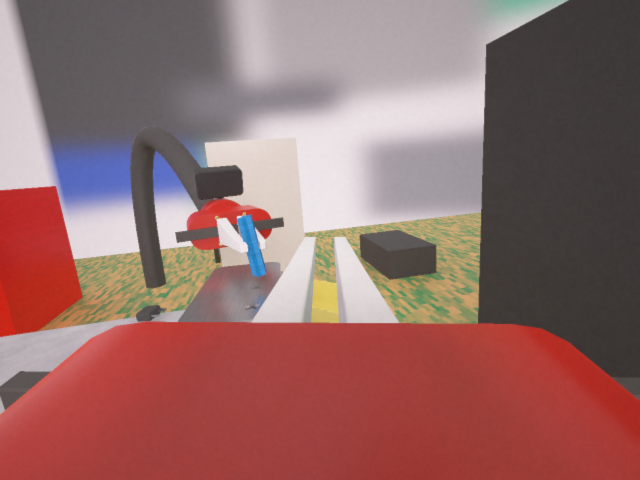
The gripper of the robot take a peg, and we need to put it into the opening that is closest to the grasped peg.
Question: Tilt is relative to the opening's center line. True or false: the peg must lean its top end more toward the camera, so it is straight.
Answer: False
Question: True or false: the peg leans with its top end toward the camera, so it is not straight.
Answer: True
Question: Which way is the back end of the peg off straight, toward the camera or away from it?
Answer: Toward the camera, by 5°.
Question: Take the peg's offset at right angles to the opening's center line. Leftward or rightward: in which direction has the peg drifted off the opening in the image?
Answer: Rightward
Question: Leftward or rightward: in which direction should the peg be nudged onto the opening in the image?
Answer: Leftward
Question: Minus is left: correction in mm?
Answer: -5.1 mm
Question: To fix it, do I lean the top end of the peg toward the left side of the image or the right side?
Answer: Right side
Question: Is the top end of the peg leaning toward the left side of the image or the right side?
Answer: Left side
